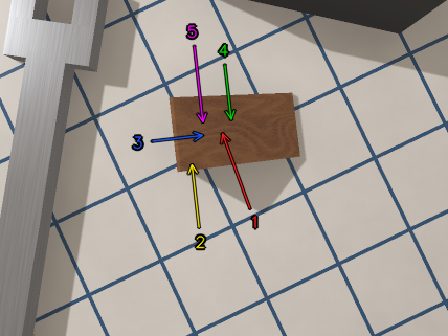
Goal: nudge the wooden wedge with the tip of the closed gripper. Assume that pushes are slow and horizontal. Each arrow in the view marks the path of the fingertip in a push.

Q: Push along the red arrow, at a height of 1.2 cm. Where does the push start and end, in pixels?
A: From [250, 208] to [222, 133]

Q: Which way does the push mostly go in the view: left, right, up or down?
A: up

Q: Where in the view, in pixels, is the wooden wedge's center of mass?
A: [221, 132]

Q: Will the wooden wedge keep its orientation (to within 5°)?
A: Yes.
